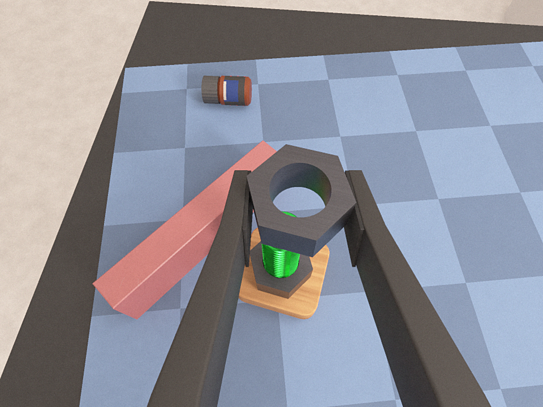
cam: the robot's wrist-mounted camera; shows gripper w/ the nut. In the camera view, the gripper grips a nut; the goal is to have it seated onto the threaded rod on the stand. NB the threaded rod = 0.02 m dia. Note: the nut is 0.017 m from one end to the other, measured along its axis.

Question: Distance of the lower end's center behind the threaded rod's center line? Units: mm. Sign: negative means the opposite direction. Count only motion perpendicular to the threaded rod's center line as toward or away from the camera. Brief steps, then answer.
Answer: Lower end at (298, 211), threaded rod at (282, 230)
Gap along the axis ≈ 28.4 mm
Pushed straight on, it lands at (294, 238)
Its miss has a component of 7.0 px toward the viewer
Scale that way ≈ 2.11 px/mm
Offset = 7.0 / 2.11 = 3.3 mm
Answer: -3.3

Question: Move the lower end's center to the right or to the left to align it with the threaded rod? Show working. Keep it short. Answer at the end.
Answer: Lower end at (298, 211), threaded rod at (282, 230)
Gap along the axis ≈ 28.4 mm
Pushed straight on, it lands at (294, 238)
Its miss has a component of 13.0 px to the right
Scale that way ≈ 2.26 px/mm
Offset = 13.0 / 2.26 = 5.8 mm
Answer: Left

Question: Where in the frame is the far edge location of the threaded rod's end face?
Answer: (284, 211)

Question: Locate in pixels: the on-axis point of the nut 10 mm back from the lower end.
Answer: (299, 198)

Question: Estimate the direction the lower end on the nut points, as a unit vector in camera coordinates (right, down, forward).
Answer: [0.02, 0.45, 0.89]

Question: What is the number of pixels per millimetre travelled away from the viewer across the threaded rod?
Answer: 2.1

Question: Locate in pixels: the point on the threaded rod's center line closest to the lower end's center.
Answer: (283, 201)
